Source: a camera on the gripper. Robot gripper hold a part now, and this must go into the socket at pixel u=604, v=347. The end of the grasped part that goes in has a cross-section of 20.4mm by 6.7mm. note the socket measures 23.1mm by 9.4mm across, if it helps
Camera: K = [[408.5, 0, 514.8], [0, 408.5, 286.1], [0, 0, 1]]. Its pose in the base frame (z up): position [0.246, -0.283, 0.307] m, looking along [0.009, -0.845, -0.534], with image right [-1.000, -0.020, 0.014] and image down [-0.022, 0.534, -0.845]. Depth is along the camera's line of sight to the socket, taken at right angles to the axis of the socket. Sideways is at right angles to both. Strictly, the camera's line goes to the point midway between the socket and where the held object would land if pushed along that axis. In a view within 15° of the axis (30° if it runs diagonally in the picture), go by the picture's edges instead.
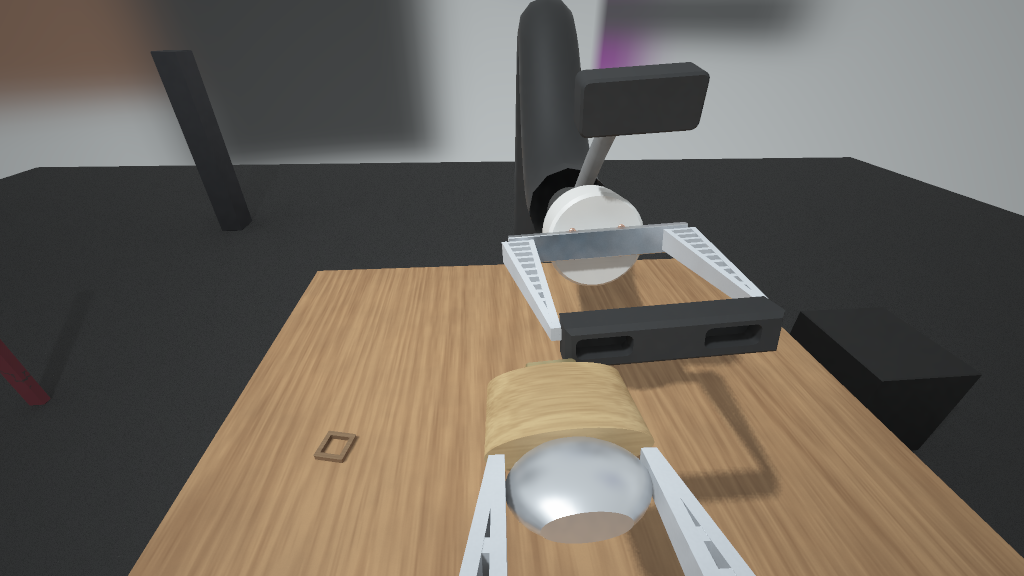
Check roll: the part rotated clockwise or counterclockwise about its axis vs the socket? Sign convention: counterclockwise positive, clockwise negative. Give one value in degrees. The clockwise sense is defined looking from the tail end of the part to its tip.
1
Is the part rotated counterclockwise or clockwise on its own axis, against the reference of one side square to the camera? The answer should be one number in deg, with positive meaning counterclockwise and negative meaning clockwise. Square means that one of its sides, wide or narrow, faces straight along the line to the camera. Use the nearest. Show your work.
Across its tip, its midline runs from [526, 369] to [574, 365]
Square to the camera, that would run from [526, 372] to [574, 362]
So it's rolled about 8° clockwise
Answer: -8
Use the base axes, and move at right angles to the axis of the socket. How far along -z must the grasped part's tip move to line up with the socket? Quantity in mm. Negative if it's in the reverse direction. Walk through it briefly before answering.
Move right ≈ 23.0 mm, along [-0.93, -0.13, 0.34]
Move to the far side ≈ 0.8 mm, along [-0.36, 0.13, -0.93]
z: 23.0 × 0.34 + 0.8 × -0.93 = 7.1 mm
Answer: -7.1
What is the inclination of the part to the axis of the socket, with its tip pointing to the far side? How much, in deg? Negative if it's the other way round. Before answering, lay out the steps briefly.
Tip at [550, 367]
50 mm back along its center line: [571, 459]
If it were straight, that would be at [574, 467]
The difference has a component of 7.9 px to the near side
At about 2.62 px/mm, that's 7.9 / 2.62 = 3.0 mm
Its tail end leans asin(3.0 / 50) = 3° that way, so its tip points to the far side
Answer: 3
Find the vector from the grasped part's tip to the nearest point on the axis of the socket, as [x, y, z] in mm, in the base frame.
[-21.7, -2.8, 7.1]
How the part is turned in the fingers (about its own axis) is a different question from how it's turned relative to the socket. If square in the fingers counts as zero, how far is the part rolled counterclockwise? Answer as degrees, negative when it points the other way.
4
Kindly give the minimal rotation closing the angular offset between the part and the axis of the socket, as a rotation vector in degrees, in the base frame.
[-3, 0, 1]
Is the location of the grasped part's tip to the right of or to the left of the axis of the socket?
Left
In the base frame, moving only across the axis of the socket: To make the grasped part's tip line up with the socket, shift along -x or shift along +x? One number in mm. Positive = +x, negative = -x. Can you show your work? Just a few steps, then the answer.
Move right ≈ 23.0 mm, along [-0.93, -0.13, 0.34]
Move to the far side ≈ 0.8 mm, along [-0.36, 0.13, -0.93]
x: 23.0 × -0.93 + 0.8 × -0.36 = -21.7 mm
Answer: -21.7
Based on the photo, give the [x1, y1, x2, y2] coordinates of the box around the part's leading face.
[525, 358, 574, 376]
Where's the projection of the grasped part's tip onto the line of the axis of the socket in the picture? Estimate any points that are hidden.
[606, 350]
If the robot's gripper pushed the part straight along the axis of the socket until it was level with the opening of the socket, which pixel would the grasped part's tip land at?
[549, 364]
